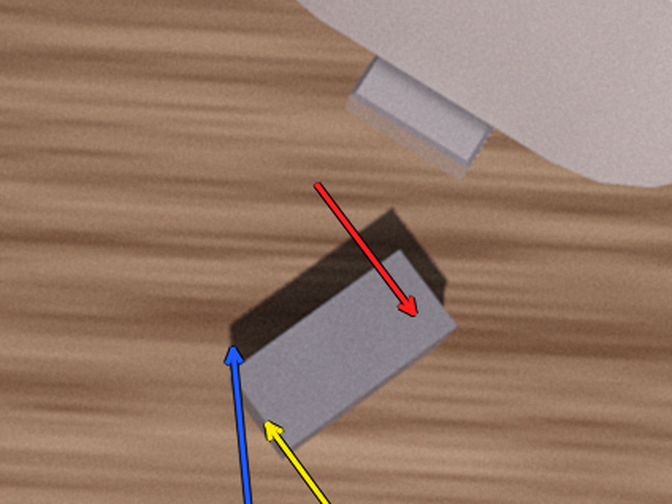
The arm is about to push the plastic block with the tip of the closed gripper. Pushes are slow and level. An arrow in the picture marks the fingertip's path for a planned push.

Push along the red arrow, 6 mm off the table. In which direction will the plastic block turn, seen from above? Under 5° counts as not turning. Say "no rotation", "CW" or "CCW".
CW
